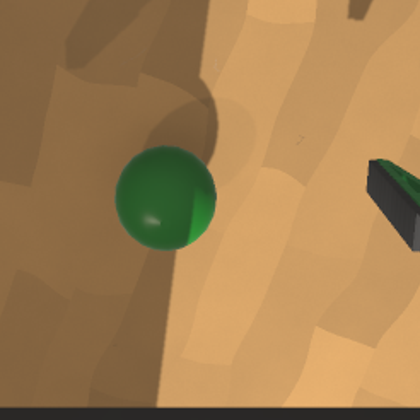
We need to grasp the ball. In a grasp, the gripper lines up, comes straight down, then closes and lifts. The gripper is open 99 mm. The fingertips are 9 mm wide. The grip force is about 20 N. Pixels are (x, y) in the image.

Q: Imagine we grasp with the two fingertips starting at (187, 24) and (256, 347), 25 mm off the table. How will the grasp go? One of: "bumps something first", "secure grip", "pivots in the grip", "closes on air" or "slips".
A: closes on air
